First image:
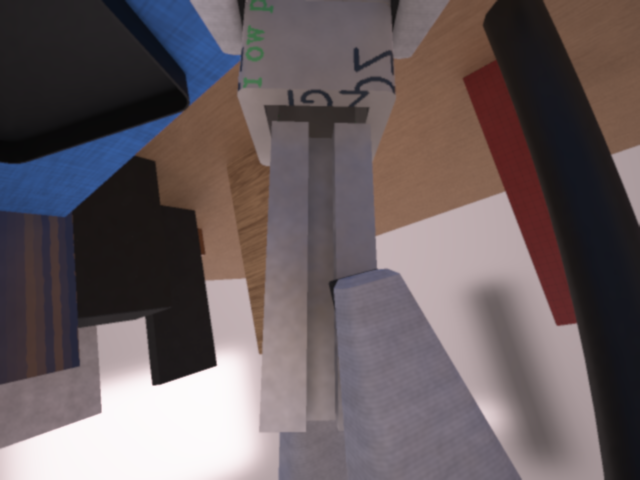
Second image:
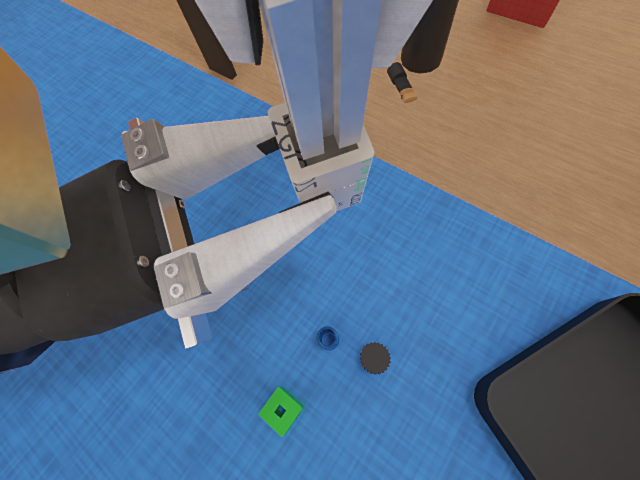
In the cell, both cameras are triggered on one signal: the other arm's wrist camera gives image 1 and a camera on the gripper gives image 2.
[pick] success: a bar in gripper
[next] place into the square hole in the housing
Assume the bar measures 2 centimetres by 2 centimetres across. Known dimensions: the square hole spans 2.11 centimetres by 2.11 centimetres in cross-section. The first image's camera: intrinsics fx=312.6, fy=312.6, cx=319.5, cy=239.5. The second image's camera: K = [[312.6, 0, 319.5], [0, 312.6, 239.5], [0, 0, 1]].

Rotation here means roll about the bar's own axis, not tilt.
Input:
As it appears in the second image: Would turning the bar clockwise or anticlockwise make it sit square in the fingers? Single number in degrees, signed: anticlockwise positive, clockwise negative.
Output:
-18
